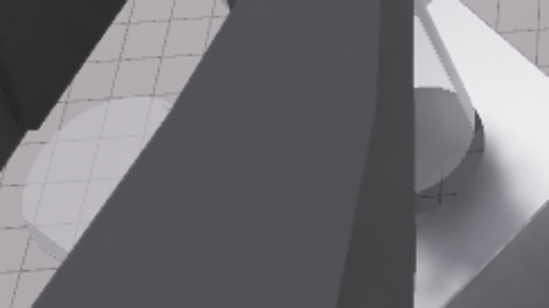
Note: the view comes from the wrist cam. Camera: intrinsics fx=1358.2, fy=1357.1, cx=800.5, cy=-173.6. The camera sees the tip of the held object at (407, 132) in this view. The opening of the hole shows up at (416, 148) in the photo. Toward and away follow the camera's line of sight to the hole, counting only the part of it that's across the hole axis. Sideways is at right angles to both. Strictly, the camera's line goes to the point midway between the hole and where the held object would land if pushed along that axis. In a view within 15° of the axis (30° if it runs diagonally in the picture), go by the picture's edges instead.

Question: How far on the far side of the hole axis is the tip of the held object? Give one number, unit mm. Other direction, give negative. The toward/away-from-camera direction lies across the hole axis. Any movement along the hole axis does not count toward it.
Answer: -1.5
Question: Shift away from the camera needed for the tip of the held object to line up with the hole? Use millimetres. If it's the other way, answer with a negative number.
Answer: 1.5
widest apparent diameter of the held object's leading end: 131 px
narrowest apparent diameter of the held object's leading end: 107 px
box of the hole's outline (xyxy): [348, 86, 484, 214]
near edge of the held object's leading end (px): (436, 179)
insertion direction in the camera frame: [0.02, 0.59, 0.80]
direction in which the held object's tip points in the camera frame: [0.01, 0.59, 0.80]
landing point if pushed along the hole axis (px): (421, 154)
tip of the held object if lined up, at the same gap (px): (402, 125)
